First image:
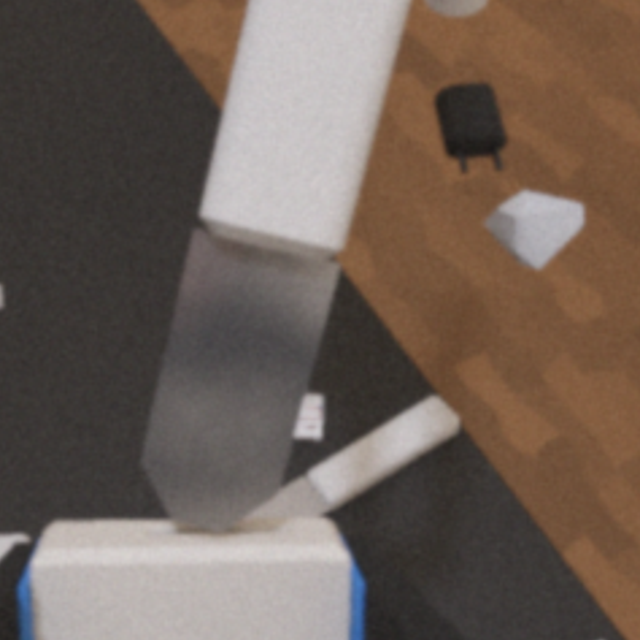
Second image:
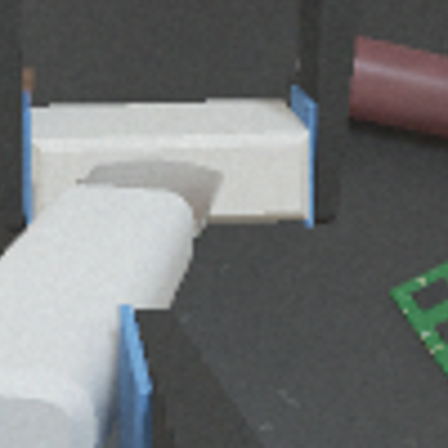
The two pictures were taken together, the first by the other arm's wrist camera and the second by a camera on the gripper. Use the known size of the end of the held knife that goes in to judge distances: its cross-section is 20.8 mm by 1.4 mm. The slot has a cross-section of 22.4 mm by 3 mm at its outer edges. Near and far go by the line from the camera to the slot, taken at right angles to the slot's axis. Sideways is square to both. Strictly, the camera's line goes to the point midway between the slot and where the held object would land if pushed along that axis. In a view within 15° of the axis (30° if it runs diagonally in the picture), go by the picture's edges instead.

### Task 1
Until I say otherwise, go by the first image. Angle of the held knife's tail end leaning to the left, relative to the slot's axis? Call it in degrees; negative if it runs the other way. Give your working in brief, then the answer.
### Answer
Leading end at [196, 526]
50 mm back along its center line: [281, 190]
If it were straight, that would be at [191, 180]
The difference has a component of 89.3 px to the right
At about 7.32 px/mm, that's 89.3 / 7.32 = 12.2 mm
Its tail end leans asin(12.2 / 50) = 14° that way, so its leading end points to the left
Answer: -14
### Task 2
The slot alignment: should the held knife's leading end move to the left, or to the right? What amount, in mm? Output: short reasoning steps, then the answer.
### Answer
Leading end at [196, 526], slot at [219, 529]
Gap along the axis ≈ 2.5 mm
Pushed straight in, it lands at [197, 542]
Its miss has a component of 22.2 px to the left
Scale that way ≈ 6.55 px/mm
Offset = 22.2 / 6.55 = 3.4 mm
Answer: 3.4 mm right
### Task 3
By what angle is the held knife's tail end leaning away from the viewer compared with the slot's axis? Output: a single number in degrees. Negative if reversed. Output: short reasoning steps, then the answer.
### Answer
If it were straight, the held knife would be seen about 70° from end-on
It's seen about 69° from end-on
Its tail end leans 70 - 69 = 1° toward the viewer, so its leading end points away from the viewer
Answer: -1
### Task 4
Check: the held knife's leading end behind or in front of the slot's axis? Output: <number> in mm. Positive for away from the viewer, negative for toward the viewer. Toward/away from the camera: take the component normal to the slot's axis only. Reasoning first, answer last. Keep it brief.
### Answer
The first image: leading end at [196, 526], slot at [219, 529]
The second image: leading end at [167, 162], slot at [144, 189]
Let g be the gap along the axis, d the offset away from the first image's camera, and s the offset to the right in the first image
s ≈ -3.4 mm
In the first image it looks 0.5 mm out along the axis: 0.94 g + 0.34 d = 0.5
In the second image it looks -3.0 mm out along the axis: 0.28 g + 0.91 d - 0.31 s = -3.0
Solving: g = 2.4 mm, d = -5.2 mm
Answer: -5.2
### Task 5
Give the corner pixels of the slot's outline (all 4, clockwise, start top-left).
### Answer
[147, 527], [290, 525], [292, 532], [146, 534]
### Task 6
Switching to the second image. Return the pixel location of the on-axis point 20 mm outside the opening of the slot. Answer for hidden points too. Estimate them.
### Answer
[156, 222]
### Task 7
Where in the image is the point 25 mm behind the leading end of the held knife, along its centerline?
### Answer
[143, 197]
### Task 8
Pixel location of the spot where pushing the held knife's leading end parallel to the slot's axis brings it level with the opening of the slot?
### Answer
[165, 158]
